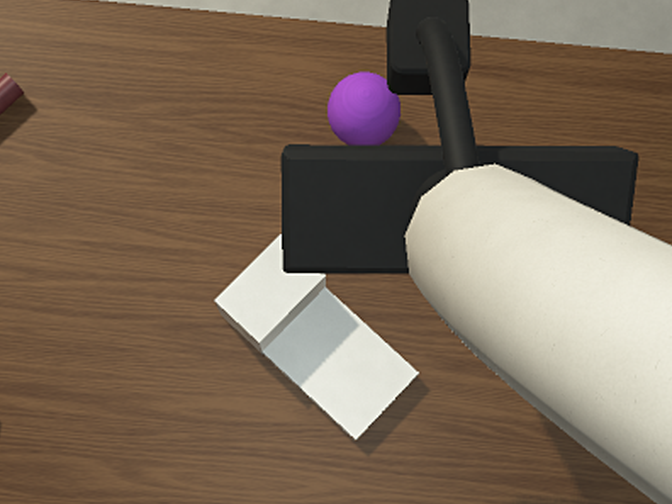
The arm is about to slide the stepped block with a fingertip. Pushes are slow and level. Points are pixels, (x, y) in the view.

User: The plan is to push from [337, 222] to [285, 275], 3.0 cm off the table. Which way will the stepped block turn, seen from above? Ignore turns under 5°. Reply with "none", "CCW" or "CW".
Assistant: CCW
